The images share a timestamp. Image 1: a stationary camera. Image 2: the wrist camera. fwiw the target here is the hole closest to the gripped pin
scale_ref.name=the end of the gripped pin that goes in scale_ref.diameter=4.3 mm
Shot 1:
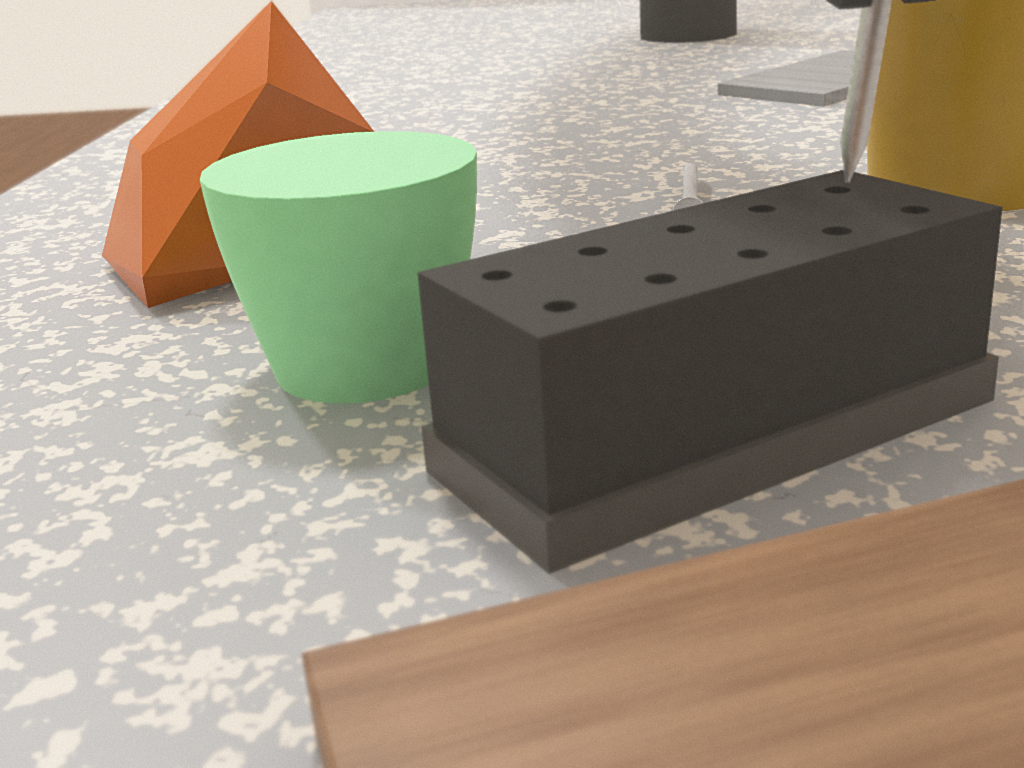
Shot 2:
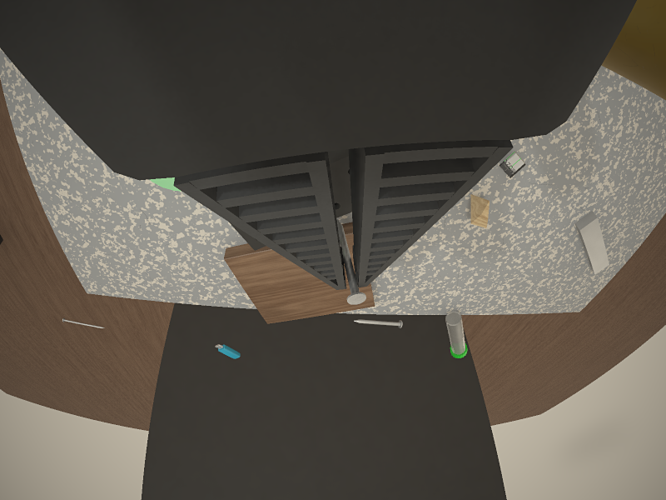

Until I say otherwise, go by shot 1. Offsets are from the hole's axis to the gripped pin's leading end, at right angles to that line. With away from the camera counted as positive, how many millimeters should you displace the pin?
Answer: 3 mm

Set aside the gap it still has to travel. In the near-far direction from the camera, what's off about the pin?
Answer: It's too near the camera.

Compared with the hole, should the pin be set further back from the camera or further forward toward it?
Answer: Further back

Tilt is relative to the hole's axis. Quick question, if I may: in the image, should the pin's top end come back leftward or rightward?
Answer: It should come back 6° leftward.

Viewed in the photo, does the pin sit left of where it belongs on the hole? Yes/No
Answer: No
